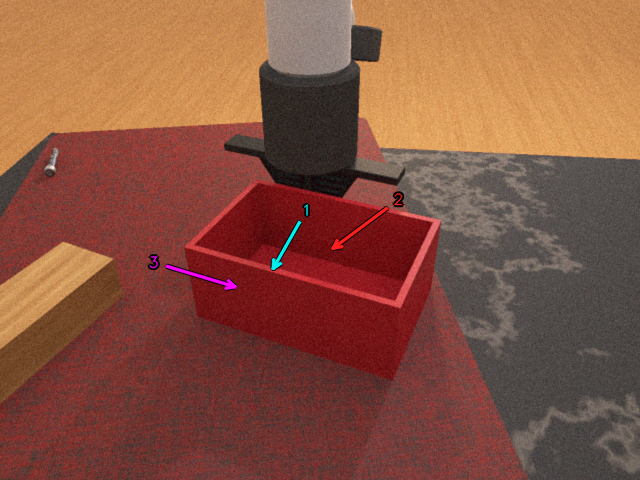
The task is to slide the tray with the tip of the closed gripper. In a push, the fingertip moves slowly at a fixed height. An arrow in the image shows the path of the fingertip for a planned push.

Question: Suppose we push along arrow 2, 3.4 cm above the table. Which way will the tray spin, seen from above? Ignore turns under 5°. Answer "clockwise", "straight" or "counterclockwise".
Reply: straight
